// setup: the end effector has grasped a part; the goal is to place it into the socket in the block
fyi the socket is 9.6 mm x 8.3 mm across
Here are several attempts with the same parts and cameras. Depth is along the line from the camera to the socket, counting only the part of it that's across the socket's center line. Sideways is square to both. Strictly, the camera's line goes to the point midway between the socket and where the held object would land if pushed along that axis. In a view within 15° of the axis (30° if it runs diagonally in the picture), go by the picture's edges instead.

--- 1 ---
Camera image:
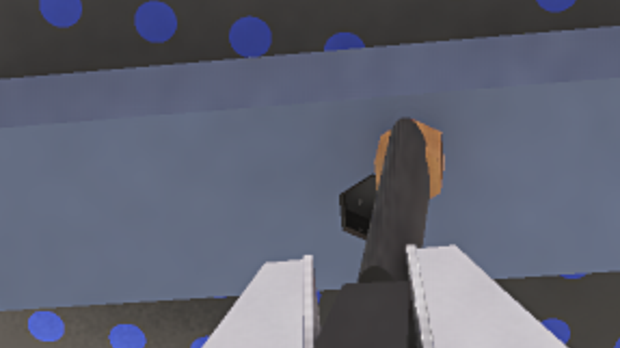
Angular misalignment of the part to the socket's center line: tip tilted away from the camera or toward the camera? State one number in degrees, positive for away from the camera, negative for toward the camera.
-1
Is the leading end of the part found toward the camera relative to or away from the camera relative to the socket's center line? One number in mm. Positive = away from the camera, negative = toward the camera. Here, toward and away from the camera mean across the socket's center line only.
-9.0
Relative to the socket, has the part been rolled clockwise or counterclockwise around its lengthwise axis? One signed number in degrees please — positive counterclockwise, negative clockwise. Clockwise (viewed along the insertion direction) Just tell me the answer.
2
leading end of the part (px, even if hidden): (412, 148)
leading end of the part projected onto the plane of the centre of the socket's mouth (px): (412, 147)
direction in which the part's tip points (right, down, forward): [0.16, -0.54, 0.83]

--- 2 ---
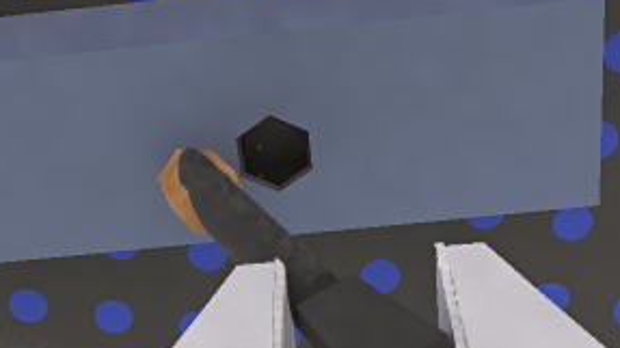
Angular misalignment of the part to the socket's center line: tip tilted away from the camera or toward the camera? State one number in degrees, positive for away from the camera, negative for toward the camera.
5
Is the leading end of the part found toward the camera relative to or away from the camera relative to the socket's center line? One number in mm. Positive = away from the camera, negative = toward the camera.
3.8
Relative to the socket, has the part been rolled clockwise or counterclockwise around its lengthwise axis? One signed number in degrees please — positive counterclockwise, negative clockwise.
14
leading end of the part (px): (189, 177)
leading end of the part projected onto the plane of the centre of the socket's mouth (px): (190, 170)
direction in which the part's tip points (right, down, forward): [-0.42, -0.45, 0.79]

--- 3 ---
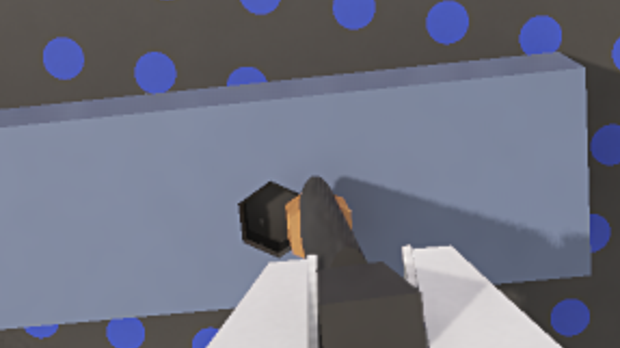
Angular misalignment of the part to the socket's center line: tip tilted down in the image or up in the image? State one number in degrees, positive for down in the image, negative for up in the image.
1
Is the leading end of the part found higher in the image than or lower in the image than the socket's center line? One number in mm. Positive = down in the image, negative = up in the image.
-0.5
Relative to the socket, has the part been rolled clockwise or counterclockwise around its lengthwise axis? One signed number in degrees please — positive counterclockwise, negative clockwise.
0
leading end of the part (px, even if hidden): (315, 217)
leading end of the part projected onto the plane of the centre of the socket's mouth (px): (315, 216)
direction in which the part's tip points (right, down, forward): [-0.07, -0.31, 0.95]

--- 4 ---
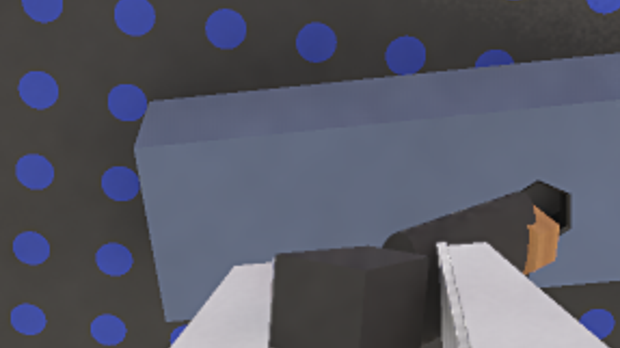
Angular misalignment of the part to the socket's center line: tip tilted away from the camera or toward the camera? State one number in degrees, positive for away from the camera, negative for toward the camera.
27
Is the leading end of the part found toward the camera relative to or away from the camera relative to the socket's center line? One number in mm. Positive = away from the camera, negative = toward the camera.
-4.6
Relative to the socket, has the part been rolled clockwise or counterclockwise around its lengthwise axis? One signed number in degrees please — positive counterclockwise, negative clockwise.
-6
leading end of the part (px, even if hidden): (529, 237)
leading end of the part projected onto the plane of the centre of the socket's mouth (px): (513, 193)
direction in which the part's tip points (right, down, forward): [0.49, -0.21, 0.85]

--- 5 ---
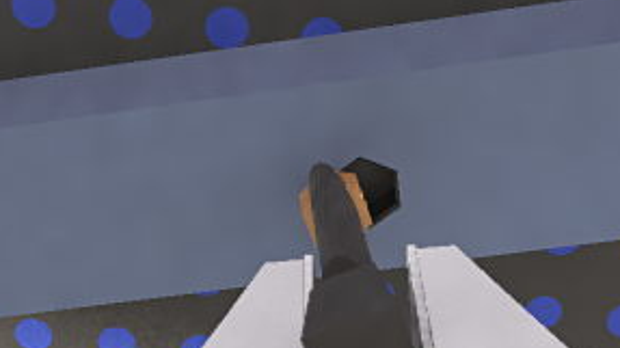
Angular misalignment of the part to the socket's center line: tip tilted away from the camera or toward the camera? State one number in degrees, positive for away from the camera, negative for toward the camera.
9
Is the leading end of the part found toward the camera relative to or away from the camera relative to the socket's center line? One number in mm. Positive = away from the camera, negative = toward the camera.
0.0
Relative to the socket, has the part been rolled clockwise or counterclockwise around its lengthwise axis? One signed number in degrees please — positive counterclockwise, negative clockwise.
12
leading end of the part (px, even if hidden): (332, 198)
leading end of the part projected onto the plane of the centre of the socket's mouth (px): (332, 196)
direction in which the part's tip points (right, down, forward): [-0.03, -0.37, 0.93]

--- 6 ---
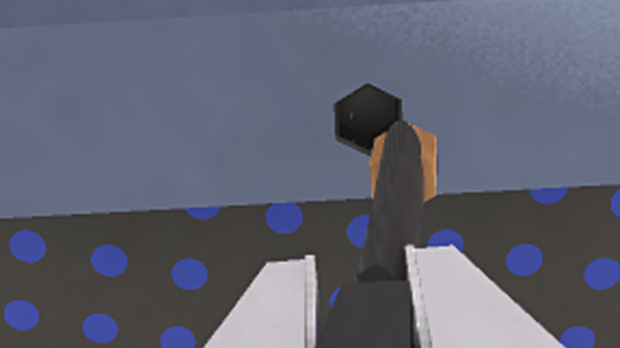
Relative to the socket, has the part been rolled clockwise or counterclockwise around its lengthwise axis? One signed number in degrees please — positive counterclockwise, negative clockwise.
3
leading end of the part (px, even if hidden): (406, 152)
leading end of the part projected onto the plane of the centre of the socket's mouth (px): (400, 119)
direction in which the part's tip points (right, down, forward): [0.15, -0.53, 0.84]

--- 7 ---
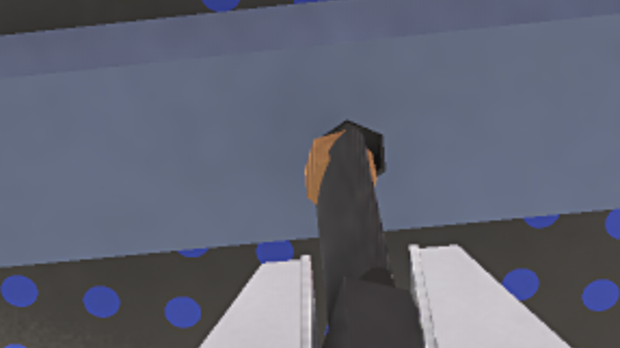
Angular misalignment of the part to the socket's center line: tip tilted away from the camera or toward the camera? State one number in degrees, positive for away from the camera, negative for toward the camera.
1
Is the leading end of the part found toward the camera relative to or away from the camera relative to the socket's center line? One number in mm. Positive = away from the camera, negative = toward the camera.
-2.5
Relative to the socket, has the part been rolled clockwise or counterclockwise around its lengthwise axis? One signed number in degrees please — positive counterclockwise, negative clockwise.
-20
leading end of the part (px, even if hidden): (337, 160)
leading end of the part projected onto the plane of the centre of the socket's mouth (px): (336, 140)
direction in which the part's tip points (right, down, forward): [-0.03, -0.51, 0.86]
